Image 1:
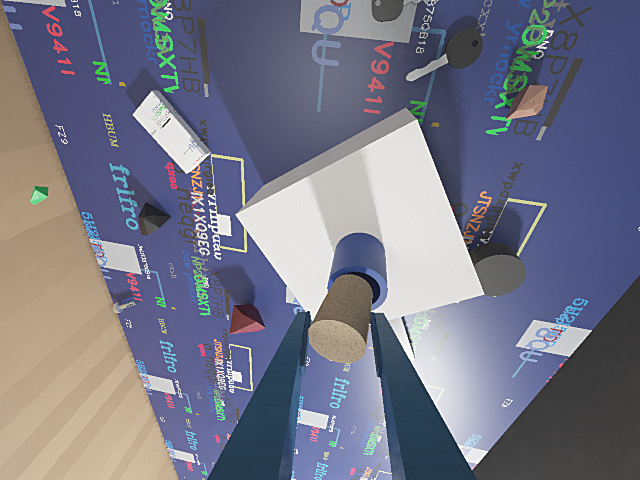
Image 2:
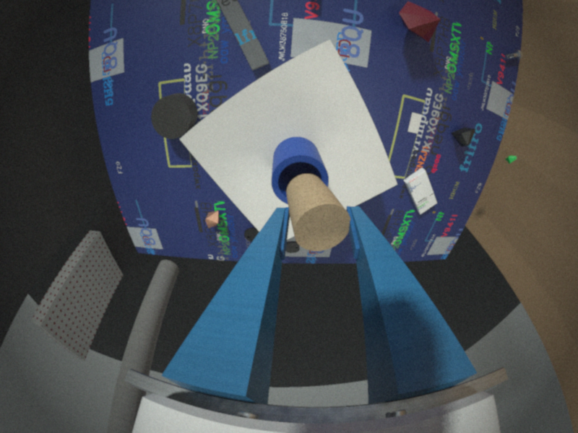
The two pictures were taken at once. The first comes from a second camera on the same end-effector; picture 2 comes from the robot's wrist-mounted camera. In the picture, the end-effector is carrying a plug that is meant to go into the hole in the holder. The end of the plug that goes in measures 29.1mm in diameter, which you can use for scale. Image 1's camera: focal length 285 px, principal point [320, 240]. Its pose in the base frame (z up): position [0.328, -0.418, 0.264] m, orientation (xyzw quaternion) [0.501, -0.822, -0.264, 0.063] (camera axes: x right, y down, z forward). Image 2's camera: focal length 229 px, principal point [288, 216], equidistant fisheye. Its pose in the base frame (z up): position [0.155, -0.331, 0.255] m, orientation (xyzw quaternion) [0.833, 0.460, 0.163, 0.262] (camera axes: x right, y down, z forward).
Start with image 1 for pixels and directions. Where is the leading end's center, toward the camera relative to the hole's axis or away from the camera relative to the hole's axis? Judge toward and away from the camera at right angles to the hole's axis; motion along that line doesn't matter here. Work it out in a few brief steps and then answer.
Image 1: leading end at [352, 290], hole at [356, 290]
Image 2: leading end at [305, 191], hole at [300, 182]
Let g be the gap along the axis, d the offset away from image 1's camera, and s the offset to the right in image 1
s ≈ -3.0 mm
In image 1 it looks 0.4 mm out along the axis: 0.64 g + 0.77 d + 0.01 s = 0.4
In image 2 it looks 6.4 mm out along the axis: 0.47 g - 0.88 d - 0.12 s = 6.4
Solving: g = 5.4 mm, d = -4.0 mm
=> Toward
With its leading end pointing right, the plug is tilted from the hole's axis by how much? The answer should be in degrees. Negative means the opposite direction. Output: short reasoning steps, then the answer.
Leading end at [352, 290]
30 mm back along its center line: [341, 326]
If it were straight, that would be at [348, 327]
The difference has a component of 7.7 px left
At about 1.86 px/mm, that's 7.7 / 1.86 = 4.1 mm
Its rear end leans asin(4.1 / 30) = 8° that way, so its leading end points right
=> 8
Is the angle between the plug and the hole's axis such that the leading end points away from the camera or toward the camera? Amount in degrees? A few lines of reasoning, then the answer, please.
Leading end at [352, 290]
30 mm back along its center line: [341, 326]
If it were straight, that would be at [348, 327]
The difference has a component of 0.5 px away from the camera
At about 1.31 px/mm, that's 0.5 / 1.31 = 0.4 mm
Its rear end leans asin(0.4 / 30) = 1° that way, so its leading end points toward the camera
=> 1 deg toward
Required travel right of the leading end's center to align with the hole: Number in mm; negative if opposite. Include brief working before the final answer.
Leading end at [352, 290], hole at [356, 290]
Gap along the axis ≈ 5.5 mm
Pushed straight in, it lands at [352, 285]
Its miss has a component of 4.7 px left
Scale that way ≈ 1.56 px/mm
Offset = 4.7 / 1.56 = 3.0 mm
=> 3.0
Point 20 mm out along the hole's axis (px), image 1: [355, 312]
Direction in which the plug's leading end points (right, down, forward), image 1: [0.30, -0.49, 0.82]
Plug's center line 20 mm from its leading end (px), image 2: [313, 207]
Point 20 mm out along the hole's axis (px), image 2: [302, 197]
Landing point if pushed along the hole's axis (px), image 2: [304, 187]
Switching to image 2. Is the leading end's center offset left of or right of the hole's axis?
Right
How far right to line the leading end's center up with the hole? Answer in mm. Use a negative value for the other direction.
-2.3
